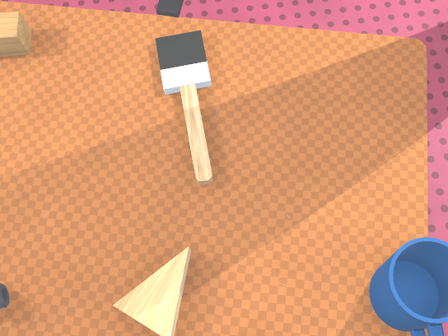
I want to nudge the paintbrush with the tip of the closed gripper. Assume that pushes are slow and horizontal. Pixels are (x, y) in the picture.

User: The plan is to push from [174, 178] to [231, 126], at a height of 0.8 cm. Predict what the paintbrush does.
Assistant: It slides, and turns counterclockwise by about 30° (seen from above).
